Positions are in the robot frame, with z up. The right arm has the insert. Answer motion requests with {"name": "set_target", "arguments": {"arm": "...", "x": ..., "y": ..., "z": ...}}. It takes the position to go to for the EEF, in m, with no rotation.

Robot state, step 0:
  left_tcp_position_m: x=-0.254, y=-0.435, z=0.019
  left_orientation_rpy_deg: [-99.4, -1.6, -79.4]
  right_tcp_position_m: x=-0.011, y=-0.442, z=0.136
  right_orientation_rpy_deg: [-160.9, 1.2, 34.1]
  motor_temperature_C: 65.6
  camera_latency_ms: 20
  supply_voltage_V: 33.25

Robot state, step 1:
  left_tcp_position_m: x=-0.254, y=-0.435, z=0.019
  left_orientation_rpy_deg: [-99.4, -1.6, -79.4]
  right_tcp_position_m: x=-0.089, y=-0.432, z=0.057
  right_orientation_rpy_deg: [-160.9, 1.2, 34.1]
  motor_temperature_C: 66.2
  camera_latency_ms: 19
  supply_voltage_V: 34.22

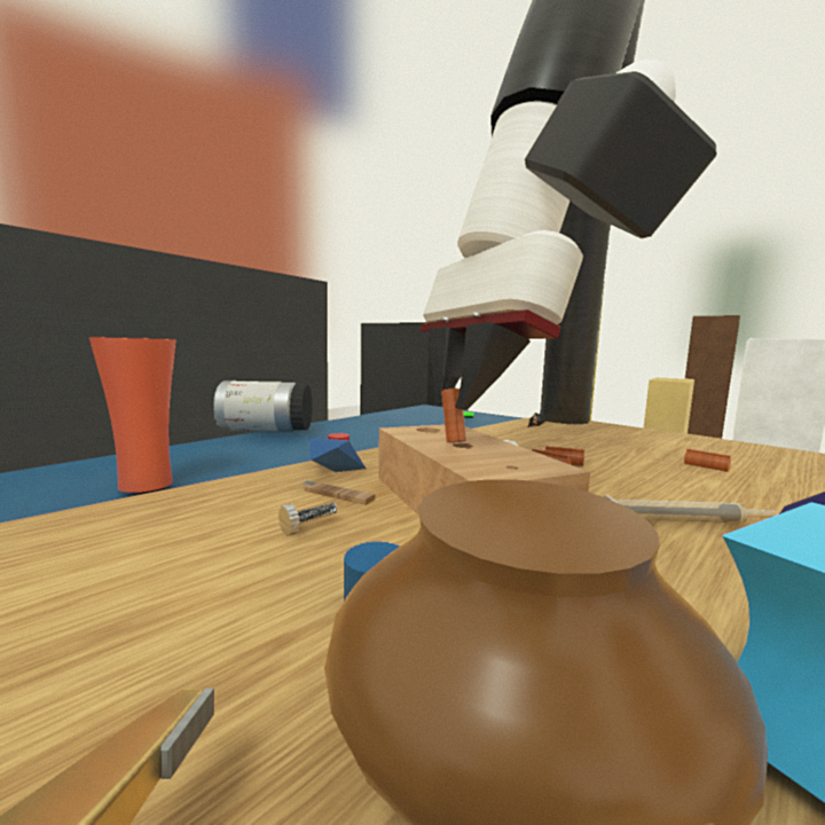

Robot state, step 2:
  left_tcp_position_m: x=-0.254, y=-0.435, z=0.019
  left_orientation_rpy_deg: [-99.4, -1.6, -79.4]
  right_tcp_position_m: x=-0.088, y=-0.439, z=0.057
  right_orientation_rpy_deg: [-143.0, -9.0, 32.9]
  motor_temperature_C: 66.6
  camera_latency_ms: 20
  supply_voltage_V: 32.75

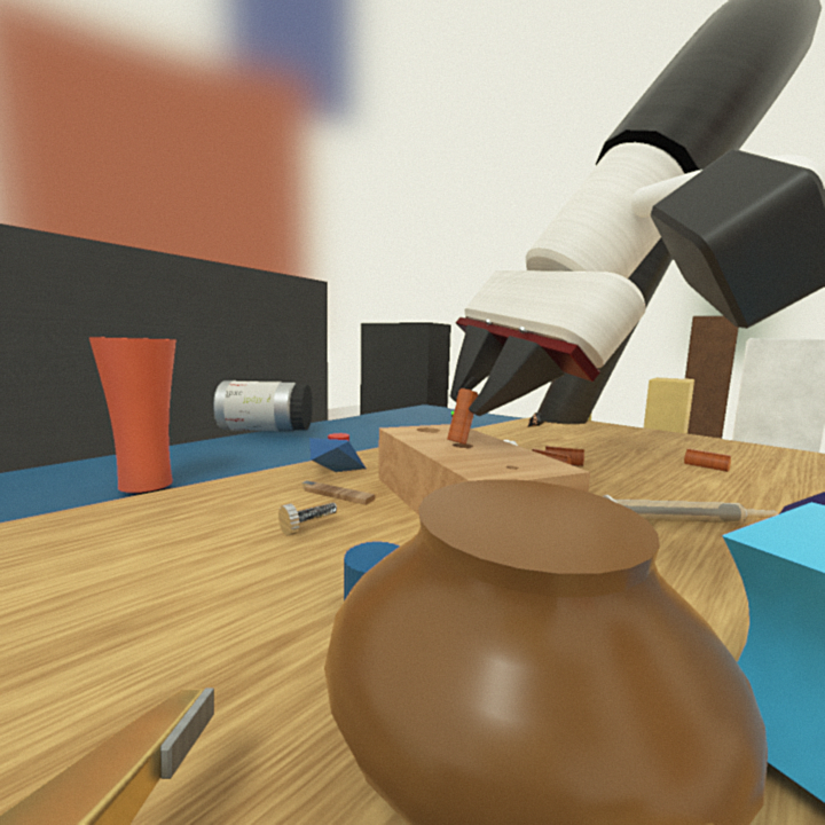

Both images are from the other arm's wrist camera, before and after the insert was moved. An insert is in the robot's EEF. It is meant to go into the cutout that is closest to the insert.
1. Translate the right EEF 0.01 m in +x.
{"name": "set_target", "arguments": {"arm": "right", "x": -0.078, "y": -0.439, "z": 0.057}}

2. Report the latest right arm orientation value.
[-143.0, -9.0, 32.9]
